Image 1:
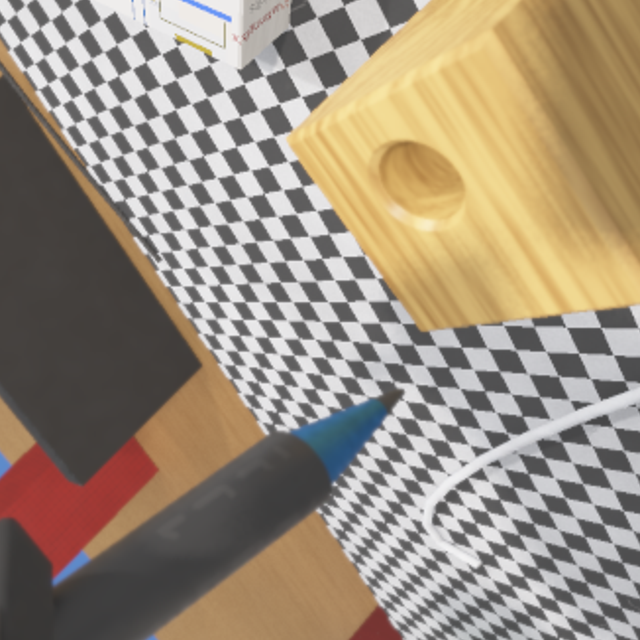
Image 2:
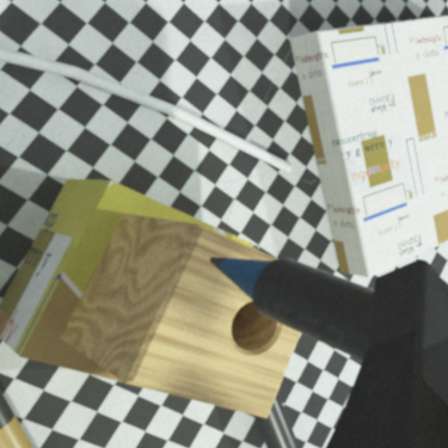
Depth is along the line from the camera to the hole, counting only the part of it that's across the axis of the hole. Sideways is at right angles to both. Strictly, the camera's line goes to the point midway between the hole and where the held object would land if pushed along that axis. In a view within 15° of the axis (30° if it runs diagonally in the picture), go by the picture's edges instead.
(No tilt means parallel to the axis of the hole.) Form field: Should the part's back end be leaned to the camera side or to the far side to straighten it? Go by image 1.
The back end should be leaned 9° to the far side.

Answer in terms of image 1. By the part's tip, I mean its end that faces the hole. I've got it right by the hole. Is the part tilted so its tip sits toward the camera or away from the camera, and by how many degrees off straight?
Tip away from the camera, 9°

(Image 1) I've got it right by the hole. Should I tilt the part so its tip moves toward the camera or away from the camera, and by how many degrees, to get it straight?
Tip toward the camera, 9°

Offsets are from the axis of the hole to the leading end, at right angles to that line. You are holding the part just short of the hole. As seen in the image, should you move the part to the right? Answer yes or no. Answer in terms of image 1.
No

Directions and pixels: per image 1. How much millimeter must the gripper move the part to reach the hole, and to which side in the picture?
14.6 mm to the left

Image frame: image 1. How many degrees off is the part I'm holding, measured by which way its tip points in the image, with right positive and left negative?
10°

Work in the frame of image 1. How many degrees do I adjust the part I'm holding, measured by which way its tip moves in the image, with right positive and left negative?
-10°

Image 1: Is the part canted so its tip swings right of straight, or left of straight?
Right

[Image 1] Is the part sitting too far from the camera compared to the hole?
Yes

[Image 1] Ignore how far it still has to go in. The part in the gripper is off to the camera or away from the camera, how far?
Away from the camera, 16.0 mm.

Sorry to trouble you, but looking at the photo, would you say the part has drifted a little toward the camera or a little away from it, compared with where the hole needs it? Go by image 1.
away
